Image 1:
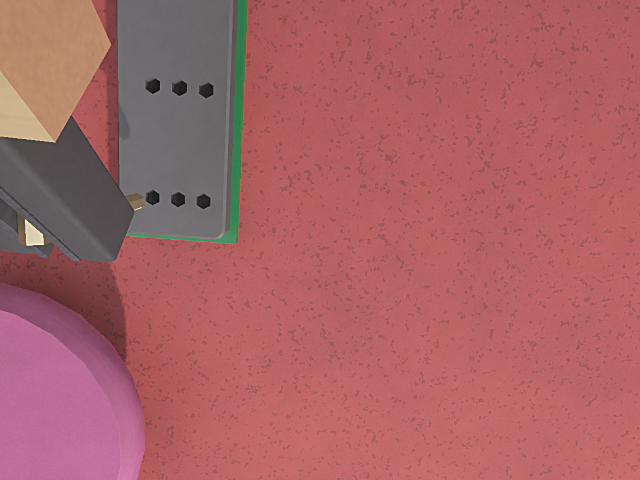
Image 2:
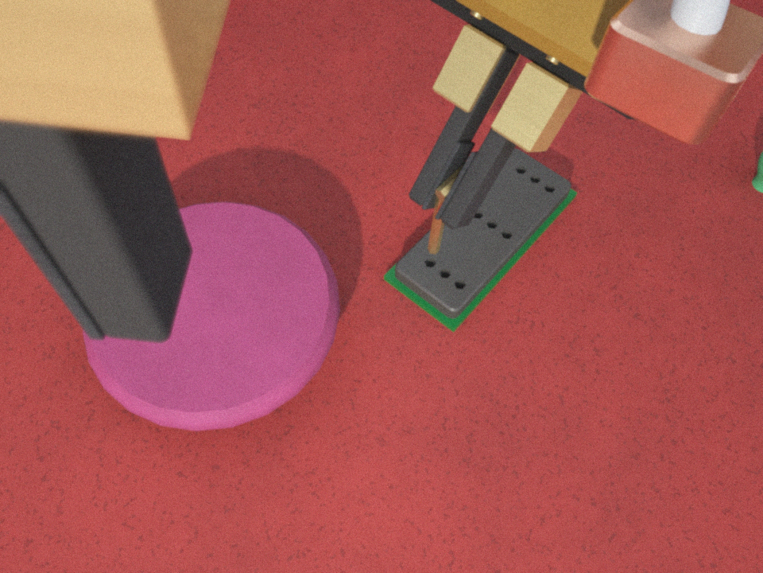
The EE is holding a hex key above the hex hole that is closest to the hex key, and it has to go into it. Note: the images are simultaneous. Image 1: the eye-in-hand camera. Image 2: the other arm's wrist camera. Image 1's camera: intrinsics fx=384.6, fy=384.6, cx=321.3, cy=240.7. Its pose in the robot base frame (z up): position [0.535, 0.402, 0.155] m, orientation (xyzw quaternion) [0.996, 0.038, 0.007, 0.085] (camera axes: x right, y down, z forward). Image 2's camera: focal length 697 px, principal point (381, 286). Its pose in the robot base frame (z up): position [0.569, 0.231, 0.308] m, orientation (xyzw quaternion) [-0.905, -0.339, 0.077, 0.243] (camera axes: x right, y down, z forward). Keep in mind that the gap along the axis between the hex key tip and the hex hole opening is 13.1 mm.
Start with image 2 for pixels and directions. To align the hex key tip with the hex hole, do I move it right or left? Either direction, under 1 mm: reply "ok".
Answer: ok
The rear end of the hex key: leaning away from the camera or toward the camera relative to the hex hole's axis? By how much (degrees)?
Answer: 3° toward
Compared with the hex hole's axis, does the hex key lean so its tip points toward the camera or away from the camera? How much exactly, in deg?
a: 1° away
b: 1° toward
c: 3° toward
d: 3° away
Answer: d
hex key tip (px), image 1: (137, 201)
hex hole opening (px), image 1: (152, 197)
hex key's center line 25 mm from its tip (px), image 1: (98, 211)
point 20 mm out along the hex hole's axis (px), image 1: (125, 201)
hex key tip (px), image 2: (433, 249)
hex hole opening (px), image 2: (430, 262)
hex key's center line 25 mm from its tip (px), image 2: (438, 222)
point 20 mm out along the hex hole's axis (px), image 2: (434, 240)
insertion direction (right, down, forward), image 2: [-0.03, 0.49, 0.87]
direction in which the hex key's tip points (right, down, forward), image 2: [-0.02, 0.44, 0.90]
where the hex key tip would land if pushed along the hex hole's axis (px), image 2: (430, 264)
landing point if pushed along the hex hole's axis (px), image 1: (154, 198)
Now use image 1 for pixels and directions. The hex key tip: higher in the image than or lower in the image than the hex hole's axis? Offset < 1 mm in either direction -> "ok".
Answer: ok
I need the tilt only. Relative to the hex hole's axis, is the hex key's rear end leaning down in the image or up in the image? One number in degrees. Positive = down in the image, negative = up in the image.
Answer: 3
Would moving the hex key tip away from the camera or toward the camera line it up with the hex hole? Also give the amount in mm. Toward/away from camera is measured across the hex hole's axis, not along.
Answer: 0.6 mm away
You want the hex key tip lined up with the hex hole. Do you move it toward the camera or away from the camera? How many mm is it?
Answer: 0.6 mm away
